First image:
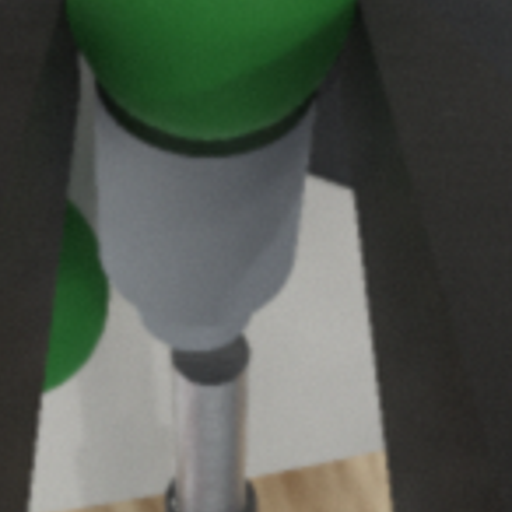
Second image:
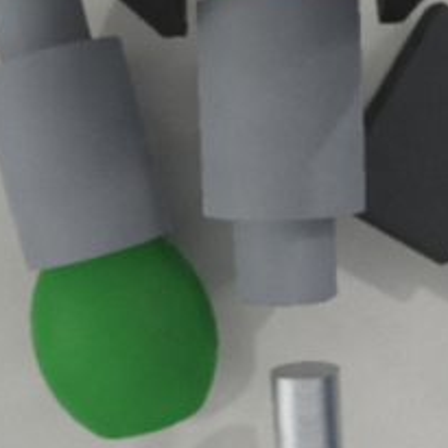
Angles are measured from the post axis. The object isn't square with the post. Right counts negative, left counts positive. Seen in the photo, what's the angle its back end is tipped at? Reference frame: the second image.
-2.0°

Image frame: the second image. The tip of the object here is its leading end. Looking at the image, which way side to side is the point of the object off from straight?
Left

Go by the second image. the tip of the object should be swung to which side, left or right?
right

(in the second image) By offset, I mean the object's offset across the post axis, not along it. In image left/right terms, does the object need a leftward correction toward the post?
No
